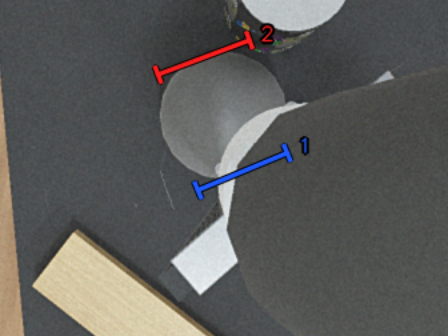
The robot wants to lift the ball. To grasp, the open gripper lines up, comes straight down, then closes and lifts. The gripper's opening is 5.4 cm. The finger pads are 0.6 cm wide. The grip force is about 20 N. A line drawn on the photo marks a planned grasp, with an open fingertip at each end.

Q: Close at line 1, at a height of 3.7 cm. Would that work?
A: No
